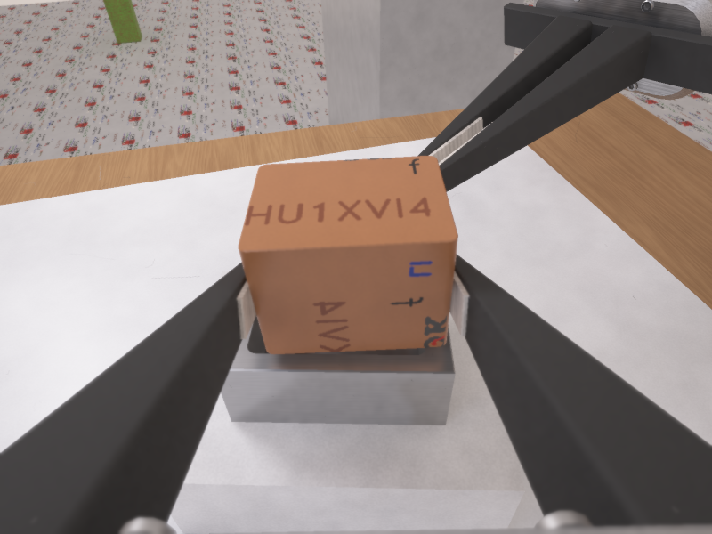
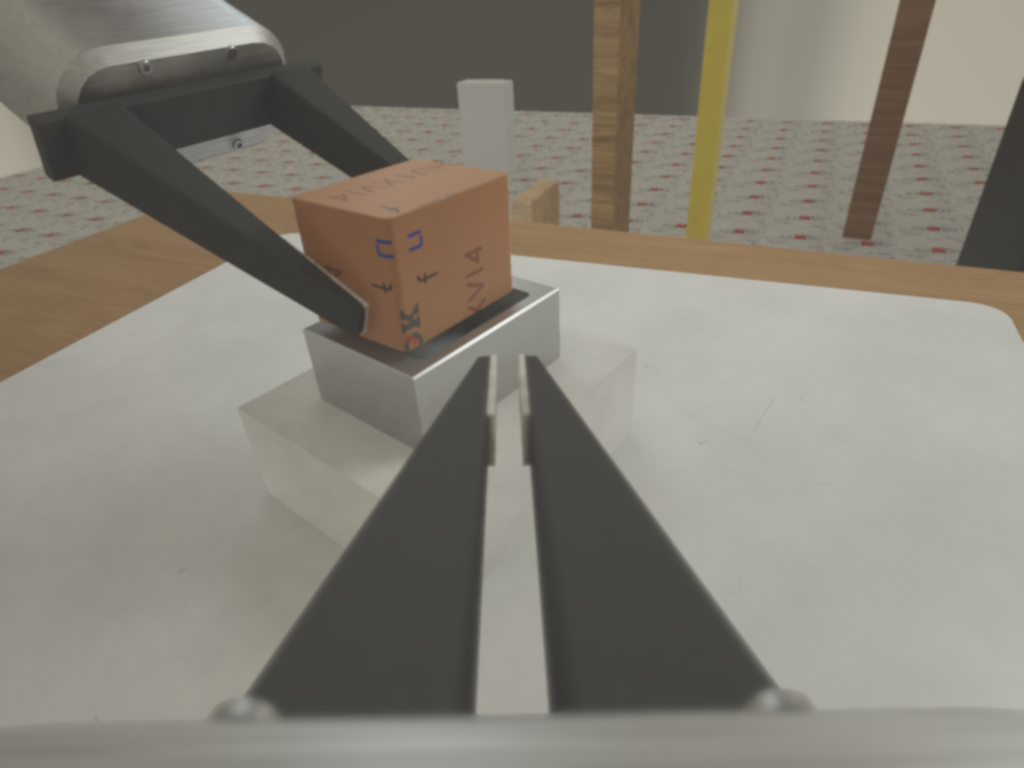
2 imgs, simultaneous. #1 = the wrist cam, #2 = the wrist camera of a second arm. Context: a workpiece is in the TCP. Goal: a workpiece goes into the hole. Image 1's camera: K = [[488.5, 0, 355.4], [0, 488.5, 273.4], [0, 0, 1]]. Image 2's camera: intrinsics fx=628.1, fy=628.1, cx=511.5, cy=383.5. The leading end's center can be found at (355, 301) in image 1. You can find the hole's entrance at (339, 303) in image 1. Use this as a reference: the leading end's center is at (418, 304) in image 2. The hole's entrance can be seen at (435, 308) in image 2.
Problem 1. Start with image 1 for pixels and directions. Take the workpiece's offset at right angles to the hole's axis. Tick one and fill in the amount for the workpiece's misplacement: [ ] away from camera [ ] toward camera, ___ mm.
Toward camera, 2.6 mm

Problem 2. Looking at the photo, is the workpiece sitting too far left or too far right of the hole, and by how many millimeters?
Too far right, 5.4 mm

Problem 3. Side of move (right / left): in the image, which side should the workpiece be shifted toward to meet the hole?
Left

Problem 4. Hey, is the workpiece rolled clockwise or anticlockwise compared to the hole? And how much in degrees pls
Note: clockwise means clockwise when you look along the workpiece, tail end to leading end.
3° anticlockwise

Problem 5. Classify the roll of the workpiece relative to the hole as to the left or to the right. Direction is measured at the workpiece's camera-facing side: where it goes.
right

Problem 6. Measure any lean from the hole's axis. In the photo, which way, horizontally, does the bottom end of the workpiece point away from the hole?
Right

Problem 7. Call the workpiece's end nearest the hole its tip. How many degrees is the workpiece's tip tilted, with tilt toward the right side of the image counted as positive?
2°

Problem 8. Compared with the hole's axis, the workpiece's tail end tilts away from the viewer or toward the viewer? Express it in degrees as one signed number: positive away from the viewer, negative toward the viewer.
0

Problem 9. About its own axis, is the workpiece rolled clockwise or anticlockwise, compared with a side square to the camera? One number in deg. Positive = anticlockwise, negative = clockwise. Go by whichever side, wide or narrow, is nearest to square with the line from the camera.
-2

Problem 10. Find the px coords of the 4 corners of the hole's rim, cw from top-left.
(268, 261), (418, 261), (426, 355), (245, 353)

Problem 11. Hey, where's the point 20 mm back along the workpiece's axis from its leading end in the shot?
(351, 255)

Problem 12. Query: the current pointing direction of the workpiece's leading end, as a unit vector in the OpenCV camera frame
[0.05, 0.74, 0.67]

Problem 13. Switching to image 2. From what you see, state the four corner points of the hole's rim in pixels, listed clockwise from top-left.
(333, 324), (446, 268), (533, 293), (421, 361)

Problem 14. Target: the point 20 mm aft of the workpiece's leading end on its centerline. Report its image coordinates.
(411, 248)

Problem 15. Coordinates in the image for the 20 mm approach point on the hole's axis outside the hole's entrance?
(428, 255)

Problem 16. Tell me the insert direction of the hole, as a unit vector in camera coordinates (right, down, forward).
[0.06, 0.83, 0.55]

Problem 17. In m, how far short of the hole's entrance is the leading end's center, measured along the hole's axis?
0.0035 m

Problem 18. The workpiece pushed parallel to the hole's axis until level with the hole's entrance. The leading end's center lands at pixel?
(420, 313)

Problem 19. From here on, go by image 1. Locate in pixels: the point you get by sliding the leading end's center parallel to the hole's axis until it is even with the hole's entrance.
(355, 308)

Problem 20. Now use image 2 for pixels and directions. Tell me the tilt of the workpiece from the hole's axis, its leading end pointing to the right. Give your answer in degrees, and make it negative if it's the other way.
-1

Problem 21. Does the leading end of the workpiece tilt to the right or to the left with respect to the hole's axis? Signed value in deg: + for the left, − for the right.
1

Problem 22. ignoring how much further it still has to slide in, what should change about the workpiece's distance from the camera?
make it farther
